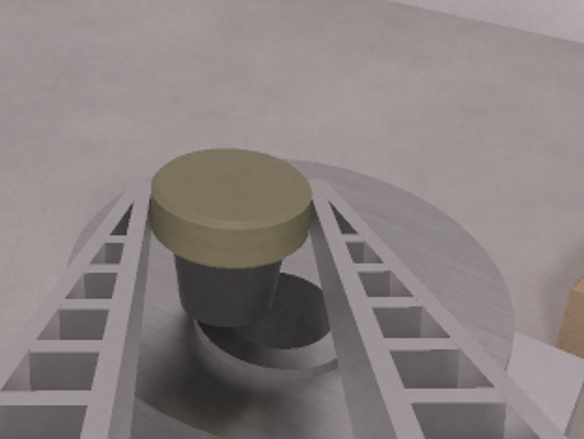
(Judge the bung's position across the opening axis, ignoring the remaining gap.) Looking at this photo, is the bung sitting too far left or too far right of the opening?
It's sitting too far left.
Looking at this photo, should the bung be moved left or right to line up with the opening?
It should be moved right.
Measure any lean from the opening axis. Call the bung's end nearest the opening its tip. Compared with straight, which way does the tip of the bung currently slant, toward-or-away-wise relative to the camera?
Toward the camera
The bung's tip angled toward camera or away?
toward
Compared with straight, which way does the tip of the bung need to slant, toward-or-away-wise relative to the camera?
Away from the camera
